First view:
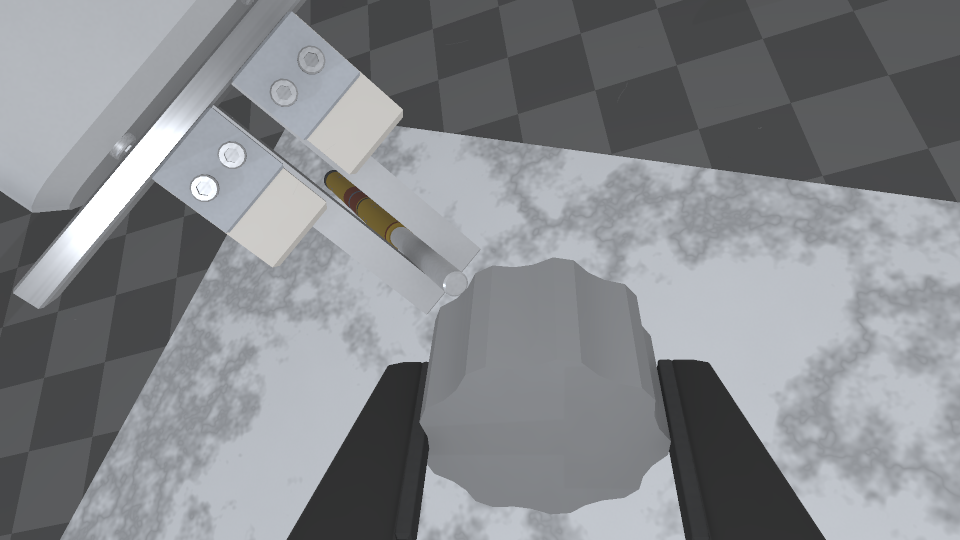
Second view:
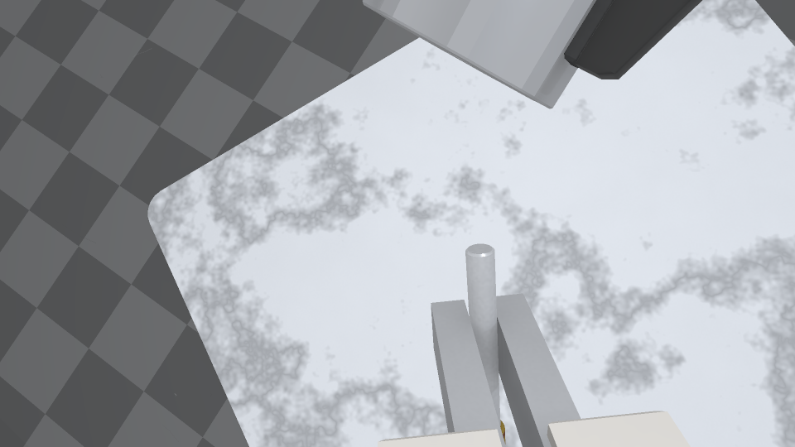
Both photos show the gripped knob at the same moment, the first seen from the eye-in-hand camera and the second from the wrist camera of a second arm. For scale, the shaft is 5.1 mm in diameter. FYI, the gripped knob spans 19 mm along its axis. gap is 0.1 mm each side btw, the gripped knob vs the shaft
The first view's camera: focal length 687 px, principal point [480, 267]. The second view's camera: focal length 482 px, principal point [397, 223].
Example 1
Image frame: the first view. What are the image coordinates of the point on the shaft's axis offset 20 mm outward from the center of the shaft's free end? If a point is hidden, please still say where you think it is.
[497, 319]

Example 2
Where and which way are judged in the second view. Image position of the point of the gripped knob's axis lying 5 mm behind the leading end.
[474, 26]

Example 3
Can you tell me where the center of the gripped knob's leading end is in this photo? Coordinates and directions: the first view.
[540, 340]

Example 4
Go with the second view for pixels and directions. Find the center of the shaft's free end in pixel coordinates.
[479, 248]

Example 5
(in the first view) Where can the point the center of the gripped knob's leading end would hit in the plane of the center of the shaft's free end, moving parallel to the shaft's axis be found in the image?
[465, 279]

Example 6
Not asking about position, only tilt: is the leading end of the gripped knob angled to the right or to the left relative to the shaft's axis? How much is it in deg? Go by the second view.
33.1 degrees left

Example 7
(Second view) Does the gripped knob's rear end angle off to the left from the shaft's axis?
no

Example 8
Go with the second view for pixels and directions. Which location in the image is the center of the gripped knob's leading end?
[457, 57]

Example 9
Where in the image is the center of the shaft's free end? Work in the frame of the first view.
[456, 284]

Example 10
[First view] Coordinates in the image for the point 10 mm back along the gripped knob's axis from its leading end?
[541, 390]

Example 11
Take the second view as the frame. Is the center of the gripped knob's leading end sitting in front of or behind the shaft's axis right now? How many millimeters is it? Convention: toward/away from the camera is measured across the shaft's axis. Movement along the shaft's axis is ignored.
0.6 mm behind

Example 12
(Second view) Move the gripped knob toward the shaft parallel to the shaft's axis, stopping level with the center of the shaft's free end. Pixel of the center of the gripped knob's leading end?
[468, 247]

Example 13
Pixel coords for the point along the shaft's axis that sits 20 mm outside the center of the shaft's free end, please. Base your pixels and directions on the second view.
[474, 136]

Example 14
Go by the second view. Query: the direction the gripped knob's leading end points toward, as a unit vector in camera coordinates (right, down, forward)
[-0.46, 0.82, 0.33]

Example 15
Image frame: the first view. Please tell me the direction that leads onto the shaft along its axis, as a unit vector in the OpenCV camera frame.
[-0.38, -0.27, 0.89]

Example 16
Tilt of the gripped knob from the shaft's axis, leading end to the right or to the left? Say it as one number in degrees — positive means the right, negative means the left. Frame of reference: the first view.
23.6

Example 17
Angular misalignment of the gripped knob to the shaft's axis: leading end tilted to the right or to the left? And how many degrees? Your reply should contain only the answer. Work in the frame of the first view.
23.6 degrees right
